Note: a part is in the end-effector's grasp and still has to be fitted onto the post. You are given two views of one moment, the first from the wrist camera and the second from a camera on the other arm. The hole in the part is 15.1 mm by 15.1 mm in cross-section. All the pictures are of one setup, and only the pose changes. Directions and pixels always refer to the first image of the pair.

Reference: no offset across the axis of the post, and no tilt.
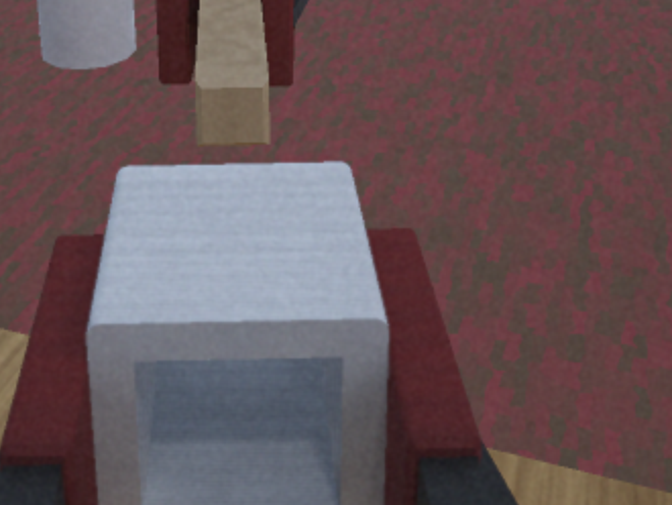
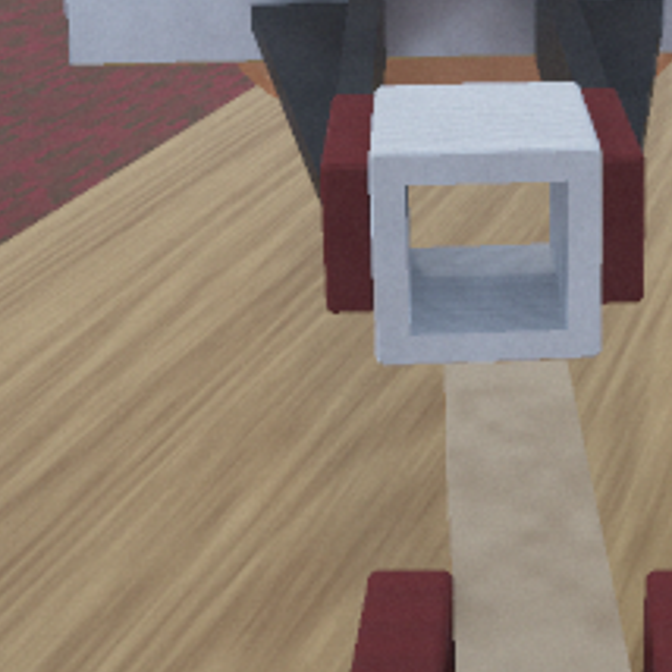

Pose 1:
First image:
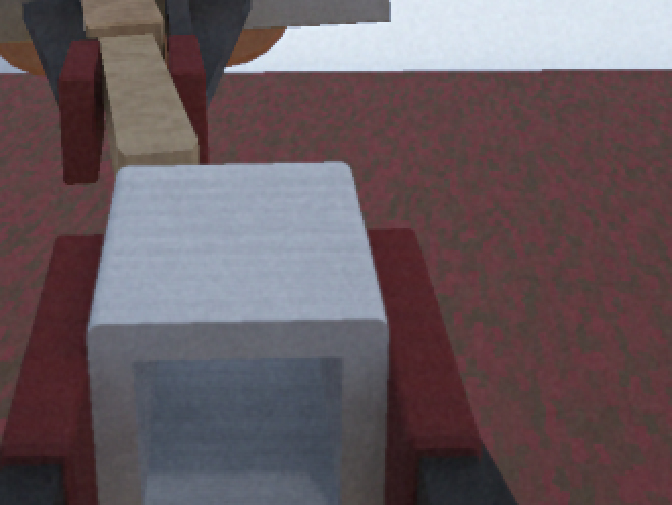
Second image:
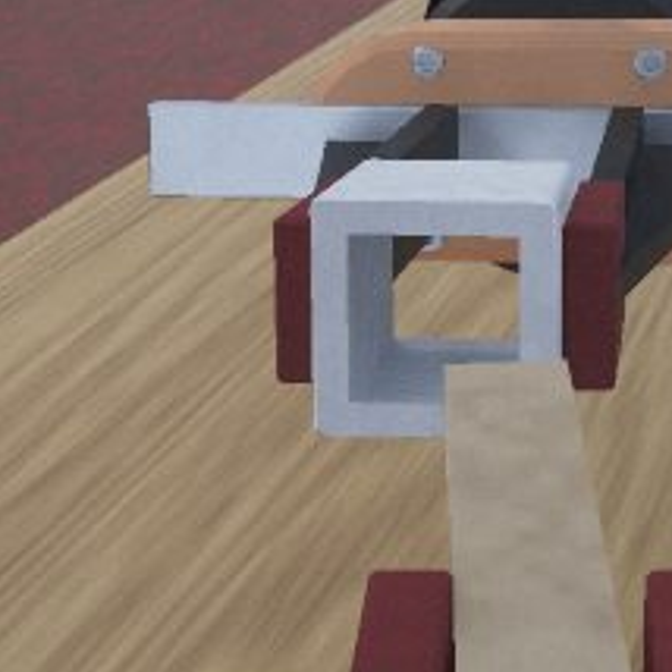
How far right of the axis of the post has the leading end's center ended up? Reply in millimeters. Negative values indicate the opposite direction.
5
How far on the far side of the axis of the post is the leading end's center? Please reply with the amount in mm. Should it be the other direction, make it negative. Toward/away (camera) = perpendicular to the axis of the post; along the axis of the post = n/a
2
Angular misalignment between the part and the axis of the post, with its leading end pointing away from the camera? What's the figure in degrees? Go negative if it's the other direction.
-8
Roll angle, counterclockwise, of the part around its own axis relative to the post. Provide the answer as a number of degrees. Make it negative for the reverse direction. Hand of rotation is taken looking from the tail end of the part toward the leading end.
0

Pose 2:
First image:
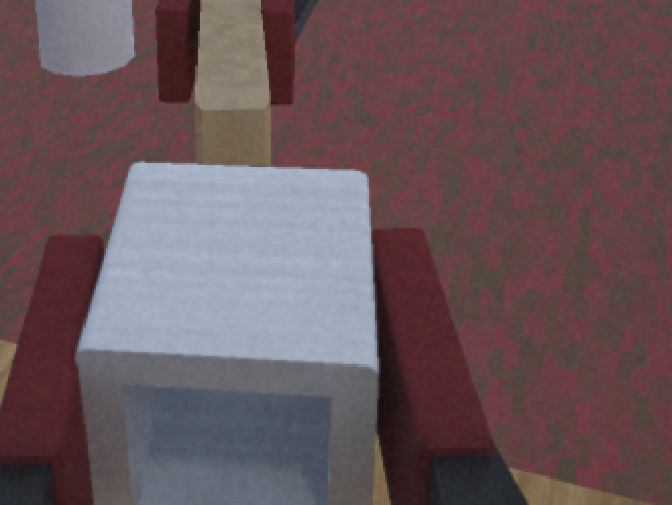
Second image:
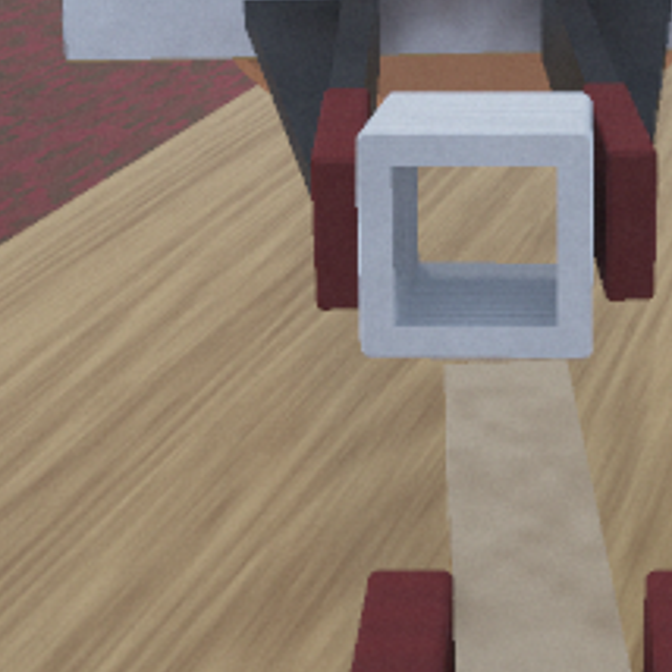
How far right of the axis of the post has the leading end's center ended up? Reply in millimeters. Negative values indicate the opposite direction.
1
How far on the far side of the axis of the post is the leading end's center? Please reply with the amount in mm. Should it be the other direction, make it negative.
-2
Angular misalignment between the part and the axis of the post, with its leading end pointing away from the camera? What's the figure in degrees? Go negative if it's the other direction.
-7
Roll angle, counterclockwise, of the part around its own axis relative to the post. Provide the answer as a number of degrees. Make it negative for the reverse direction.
0
